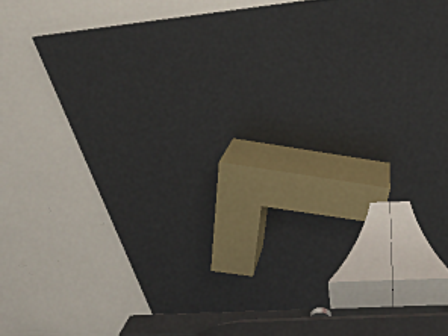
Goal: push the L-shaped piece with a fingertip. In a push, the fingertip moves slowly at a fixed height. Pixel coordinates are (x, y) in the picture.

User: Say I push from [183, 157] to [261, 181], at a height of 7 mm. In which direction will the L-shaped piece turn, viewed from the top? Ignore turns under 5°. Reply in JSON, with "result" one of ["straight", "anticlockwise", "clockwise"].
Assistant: {"result": "straight"}
